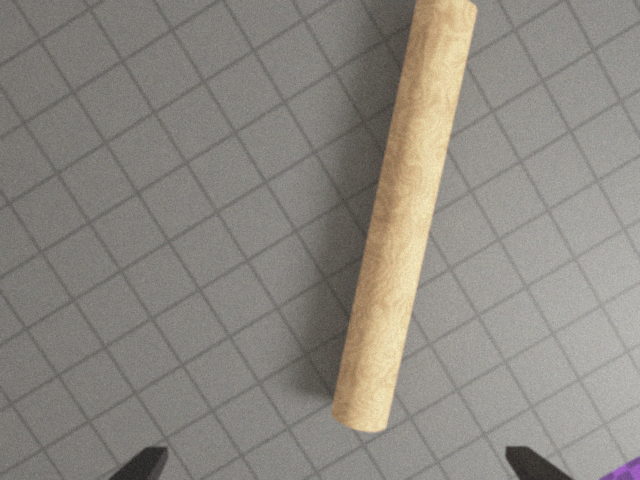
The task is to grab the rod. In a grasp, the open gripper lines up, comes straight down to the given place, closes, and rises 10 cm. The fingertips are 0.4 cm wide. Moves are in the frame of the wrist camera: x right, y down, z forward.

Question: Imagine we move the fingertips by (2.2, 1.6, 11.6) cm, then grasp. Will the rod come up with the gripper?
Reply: No

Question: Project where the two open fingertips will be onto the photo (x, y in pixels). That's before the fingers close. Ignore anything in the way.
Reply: (277, 390) and (467, 390)

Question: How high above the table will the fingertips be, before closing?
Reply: 2.8 cm
